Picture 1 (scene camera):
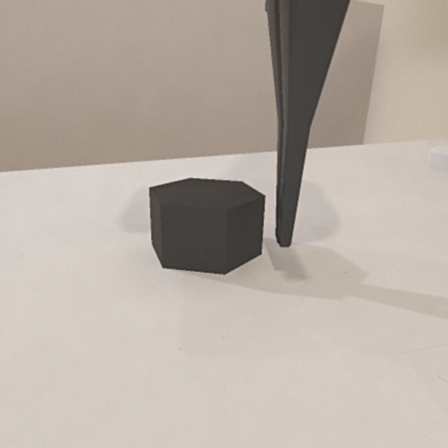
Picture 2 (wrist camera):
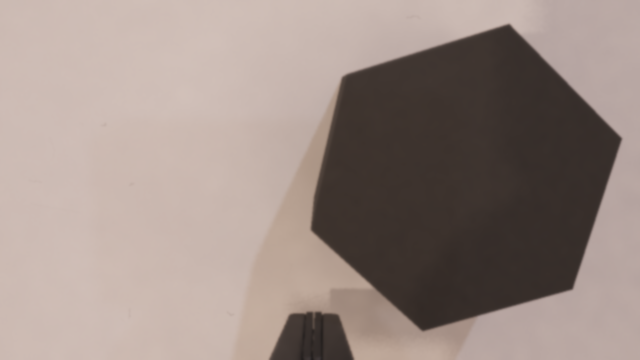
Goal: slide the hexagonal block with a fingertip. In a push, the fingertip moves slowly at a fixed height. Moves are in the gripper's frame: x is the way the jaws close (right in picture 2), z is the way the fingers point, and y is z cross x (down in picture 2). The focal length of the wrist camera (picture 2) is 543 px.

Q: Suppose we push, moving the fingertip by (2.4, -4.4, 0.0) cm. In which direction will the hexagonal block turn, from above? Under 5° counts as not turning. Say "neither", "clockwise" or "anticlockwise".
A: clockwise

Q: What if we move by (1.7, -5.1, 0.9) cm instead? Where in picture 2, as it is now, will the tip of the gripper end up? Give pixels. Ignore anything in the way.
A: (392, 93)
